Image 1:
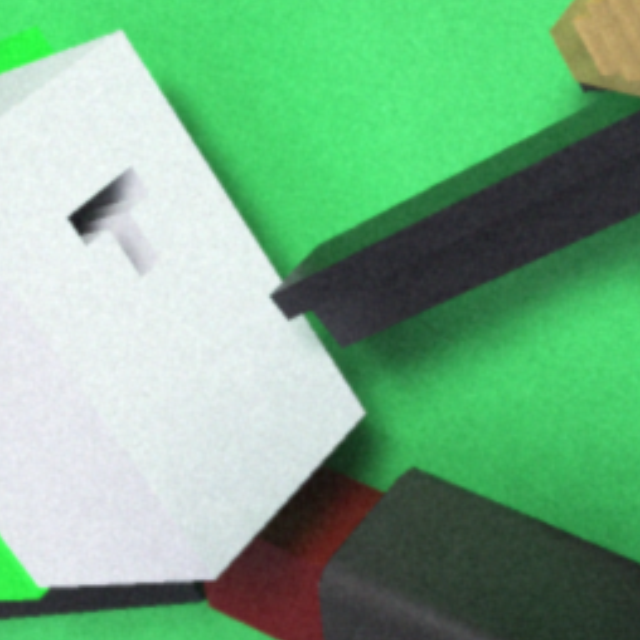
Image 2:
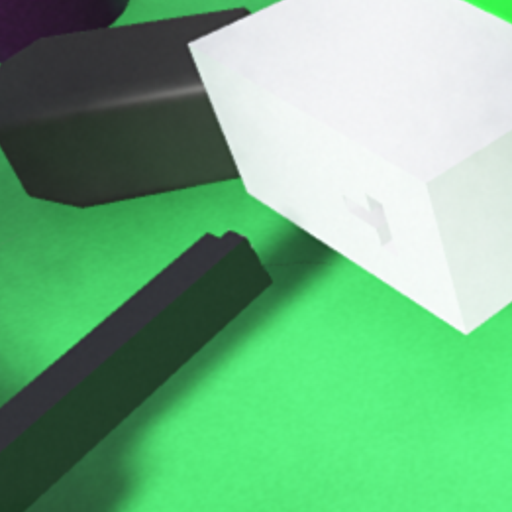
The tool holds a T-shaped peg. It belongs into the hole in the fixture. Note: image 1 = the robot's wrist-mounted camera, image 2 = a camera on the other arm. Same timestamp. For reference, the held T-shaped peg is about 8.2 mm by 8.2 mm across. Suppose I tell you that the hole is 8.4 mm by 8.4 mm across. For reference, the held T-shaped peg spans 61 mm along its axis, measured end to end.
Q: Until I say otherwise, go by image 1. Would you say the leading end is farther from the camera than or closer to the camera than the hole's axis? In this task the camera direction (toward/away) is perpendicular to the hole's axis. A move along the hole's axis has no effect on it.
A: Farther
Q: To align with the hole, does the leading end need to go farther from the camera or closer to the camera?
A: Closer
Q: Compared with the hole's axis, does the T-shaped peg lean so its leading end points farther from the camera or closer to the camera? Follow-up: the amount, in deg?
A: 2° closer
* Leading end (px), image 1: x=319, y=306
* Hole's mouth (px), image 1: x=125, y=230
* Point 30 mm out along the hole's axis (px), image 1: x=355, y=173
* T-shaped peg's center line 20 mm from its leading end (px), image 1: x=472, y=232
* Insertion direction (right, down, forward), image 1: [-0.77, 0.16, 0.62]
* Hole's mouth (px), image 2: x=367, y=216
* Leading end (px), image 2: x=236, y=248
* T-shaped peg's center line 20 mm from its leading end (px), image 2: x=100, y=367
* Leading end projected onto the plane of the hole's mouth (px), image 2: x=307, y=206
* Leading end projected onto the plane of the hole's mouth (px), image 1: x=247, y=319
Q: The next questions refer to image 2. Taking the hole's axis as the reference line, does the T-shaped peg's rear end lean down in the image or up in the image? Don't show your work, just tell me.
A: Down
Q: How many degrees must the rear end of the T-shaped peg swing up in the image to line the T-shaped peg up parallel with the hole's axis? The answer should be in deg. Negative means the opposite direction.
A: 10
